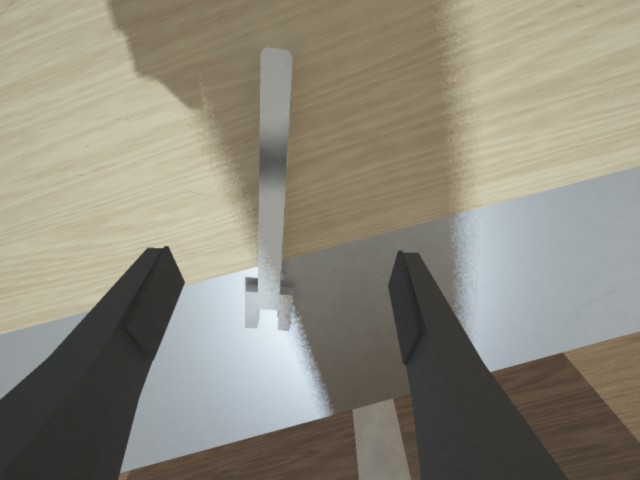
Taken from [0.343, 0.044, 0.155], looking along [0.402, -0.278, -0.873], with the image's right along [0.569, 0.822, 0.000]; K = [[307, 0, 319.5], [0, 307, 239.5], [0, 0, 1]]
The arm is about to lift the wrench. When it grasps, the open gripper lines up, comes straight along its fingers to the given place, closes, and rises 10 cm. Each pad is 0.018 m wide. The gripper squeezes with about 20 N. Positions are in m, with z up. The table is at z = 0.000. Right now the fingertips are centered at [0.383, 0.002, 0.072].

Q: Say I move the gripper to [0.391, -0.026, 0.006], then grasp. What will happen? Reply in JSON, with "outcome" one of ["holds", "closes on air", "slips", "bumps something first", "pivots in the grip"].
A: {"outcome": "holds"}

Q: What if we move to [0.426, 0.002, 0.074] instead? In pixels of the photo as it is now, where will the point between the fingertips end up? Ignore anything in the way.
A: [355, 348]

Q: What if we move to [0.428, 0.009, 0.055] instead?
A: [366, 308]
